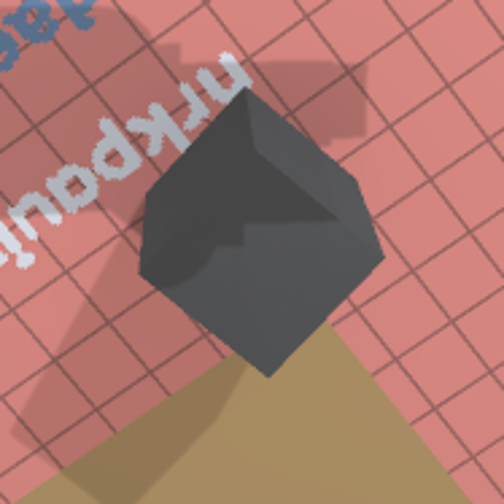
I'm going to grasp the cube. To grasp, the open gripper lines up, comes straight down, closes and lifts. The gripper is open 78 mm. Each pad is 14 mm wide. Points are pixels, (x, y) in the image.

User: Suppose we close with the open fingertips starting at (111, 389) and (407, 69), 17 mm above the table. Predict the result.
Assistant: It's held firmly, and lifts cleanly.
